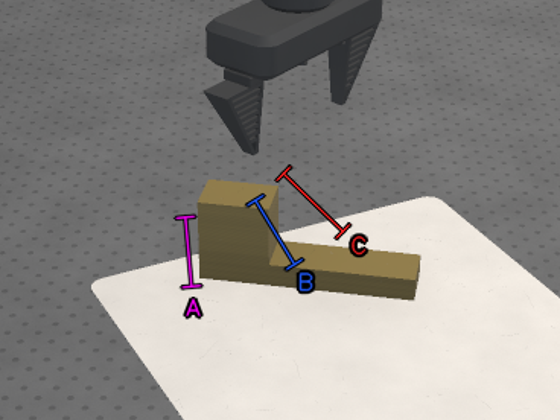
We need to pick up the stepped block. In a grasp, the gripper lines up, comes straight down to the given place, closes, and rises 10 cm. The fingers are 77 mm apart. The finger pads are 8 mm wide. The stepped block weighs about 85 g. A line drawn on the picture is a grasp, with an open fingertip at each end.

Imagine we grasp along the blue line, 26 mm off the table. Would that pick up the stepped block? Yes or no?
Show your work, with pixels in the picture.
Open fingertips: (255, 200) and (294, 264)
Way in: clear.
The fingers overlap it by 25 mm from their tips.
They meet a corner or a slope.
That's too steep for friction to hold.
Answer: No
